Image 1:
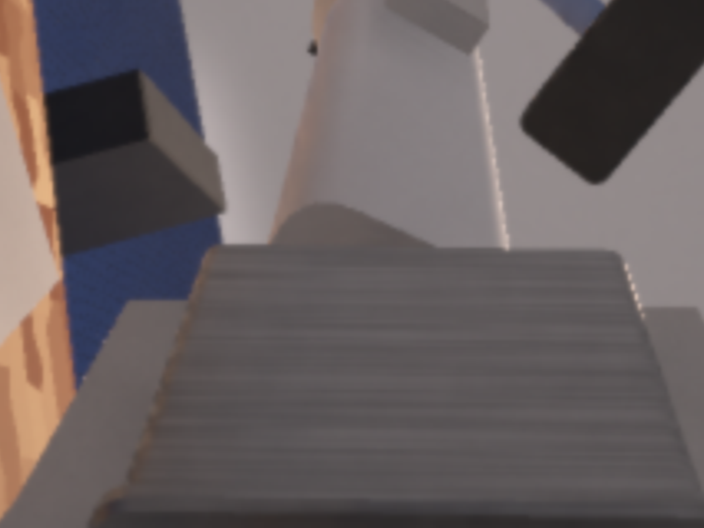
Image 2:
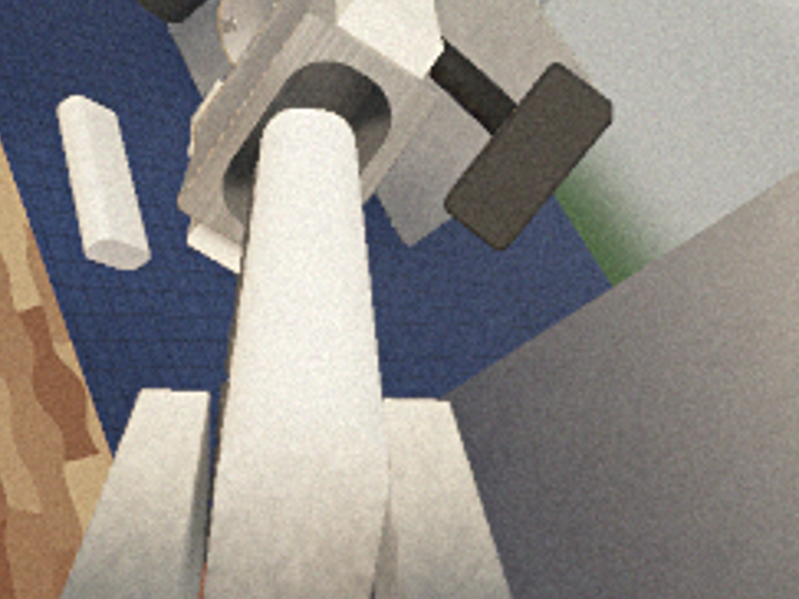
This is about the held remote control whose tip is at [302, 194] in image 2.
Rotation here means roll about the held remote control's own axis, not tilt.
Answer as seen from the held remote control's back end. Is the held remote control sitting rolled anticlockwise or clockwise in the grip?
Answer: Clockwise

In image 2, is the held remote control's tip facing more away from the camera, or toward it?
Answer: Away

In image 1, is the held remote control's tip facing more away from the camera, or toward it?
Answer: Toward
